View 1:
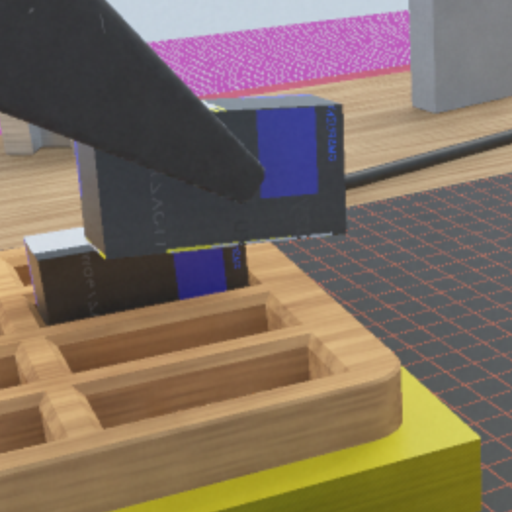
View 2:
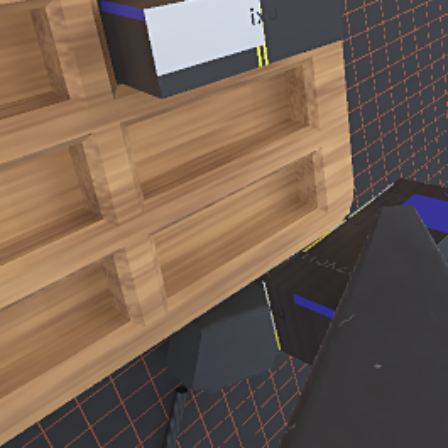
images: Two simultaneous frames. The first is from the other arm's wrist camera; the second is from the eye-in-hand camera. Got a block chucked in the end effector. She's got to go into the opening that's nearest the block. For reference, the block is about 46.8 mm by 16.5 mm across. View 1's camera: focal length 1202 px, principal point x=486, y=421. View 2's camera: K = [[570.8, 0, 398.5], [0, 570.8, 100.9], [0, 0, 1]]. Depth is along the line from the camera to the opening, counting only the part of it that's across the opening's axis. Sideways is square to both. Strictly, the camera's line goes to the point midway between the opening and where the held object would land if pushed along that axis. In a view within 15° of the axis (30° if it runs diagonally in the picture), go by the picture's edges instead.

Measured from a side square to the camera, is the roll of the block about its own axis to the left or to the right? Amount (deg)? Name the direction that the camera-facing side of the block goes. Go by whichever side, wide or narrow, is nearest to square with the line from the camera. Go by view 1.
17 degrees right
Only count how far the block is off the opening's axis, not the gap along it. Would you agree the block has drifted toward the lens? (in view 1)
No
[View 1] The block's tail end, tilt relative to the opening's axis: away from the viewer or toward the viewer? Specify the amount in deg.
7 degrees away
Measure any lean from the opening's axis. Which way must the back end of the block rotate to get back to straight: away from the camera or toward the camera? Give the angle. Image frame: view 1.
Toward the camera, 7°
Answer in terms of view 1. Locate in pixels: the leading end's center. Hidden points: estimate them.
x=218, y=237
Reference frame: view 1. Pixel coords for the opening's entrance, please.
x=212, y=378
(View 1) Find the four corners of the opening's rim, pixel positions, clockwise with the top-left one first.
x=83, y=387, x=306, y=337, x=337, y=369, x=103, y=424
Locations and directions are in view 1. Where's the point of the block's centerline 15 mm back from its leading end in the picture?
x=212, y=158
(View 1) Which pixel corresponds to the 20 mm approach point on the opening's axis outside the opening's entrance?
x=200, y=286
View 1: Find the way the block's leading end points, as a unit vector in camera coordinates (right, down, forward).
[-0.02, 0.93, 0.37]
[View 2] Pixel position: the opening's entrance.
x=251, y=222
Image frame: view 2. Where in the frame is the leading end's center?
x=346, y=253
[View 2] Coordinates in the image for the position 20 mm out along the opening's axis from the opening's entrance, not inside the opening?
x=304, y=250
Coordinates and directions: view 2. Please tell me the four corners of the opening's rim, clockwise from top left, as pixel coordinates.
x=157, y=238, x=317, y=156, x=322, y=210, x=172, y=302
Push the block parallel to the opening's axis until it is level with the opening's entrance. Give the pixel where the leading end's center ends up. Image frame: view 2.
x=266, y=212
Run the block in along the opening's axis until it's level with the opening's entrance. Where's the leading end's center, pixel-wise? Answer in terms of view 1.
x=233, y=372
